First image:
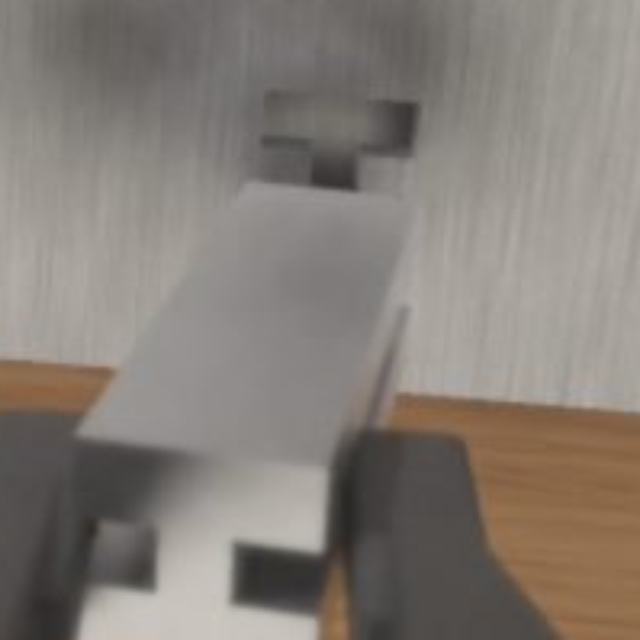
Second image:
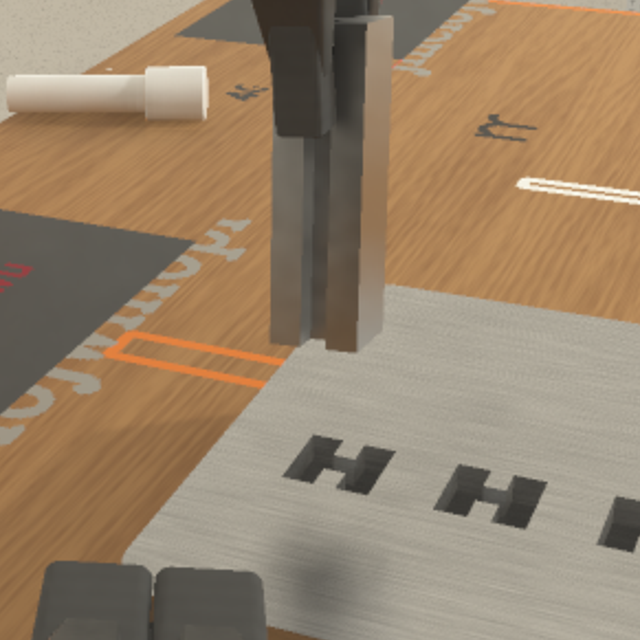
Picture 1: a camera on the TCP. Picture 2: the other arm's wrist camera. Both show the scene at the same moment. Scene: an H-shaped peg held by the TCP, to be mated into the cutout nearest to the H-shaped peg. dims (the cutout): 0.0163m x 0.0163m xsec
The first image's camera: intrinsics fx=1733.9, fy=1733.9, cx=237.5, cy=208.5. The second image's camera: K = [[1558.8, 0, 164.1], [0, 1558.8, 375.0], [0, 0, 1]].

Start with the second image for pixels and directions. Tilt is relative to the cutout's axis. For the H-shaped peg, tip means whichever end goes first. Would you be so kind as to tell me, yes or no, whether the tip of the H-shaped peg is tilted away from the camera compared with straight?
No

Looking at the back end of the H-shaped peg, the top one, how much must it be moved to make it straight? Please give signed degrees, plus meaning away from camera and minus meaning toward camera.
-11°

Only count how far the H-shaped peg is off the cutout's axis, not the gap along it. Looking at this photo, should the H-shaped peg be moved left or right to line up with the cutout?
It should be moved right.

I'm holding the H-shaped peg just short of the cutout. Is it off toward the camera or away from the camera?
It's off away from the camera.

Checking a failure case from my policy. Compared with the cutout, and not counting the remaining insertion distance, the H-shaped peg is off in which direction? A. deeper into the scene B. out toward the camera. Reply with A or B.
A

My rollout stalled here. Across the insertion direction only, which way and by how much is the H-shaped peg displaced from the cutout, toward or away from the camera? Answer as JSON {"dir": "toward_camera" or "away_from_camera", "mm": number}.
{"dir": "away_from_camera", "mm": 2.5}
